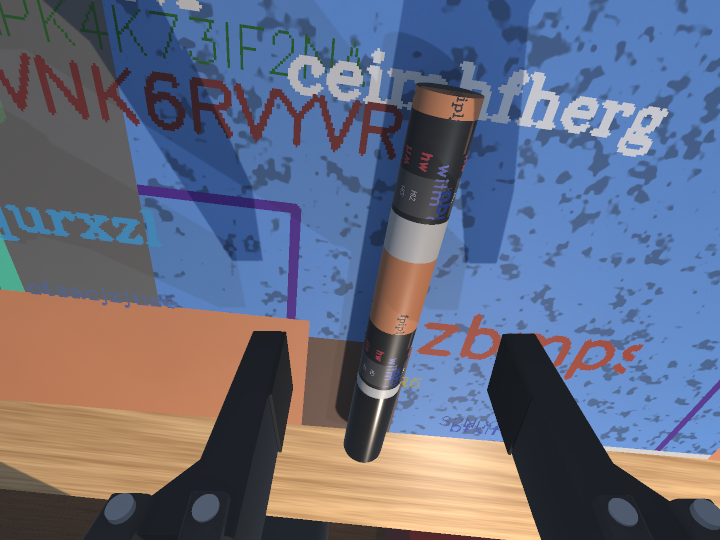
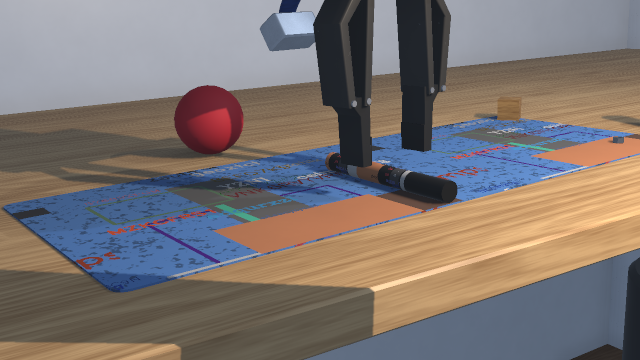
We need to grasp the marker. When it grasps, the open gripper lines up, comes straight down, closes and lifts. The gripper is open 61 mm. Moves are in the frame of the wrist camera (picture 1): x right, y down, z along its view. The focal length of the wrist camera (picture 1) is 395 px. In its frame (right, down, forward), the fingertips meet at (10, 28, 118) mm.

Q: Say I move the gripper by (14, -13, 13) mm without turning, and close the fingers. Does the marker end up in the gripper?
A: Yes.
